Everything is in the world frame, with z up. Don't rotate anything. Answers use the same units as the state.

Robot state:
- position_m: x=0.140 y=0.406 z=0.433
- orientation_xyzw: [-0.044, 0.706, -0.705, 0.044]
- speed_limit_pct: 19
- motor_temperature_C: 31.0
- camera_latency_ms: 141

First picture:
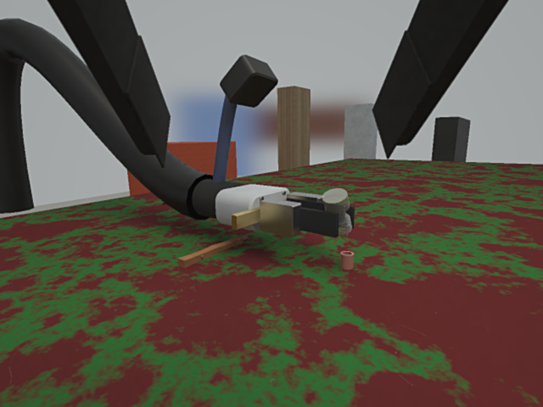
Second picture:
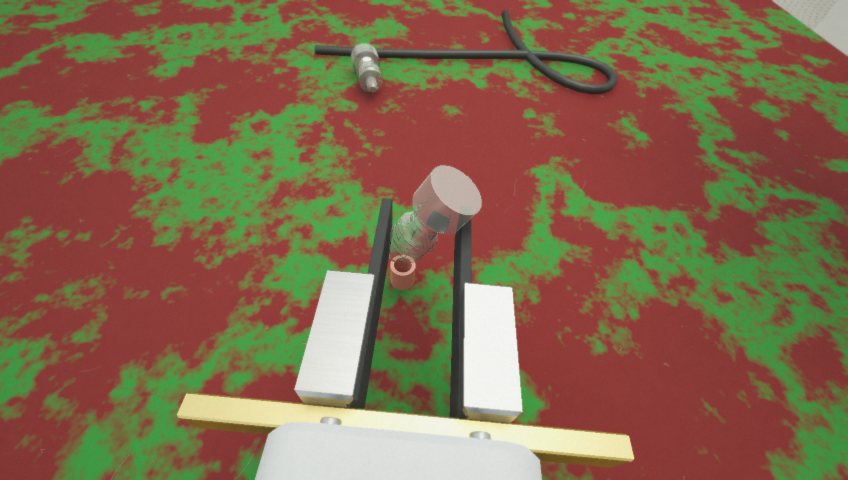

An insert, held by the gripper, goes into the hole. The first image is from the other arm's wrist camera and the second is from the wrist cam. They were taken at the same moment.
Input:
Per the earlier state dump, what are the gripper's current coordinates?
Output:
x=0.140 y=0.406 z=0.433
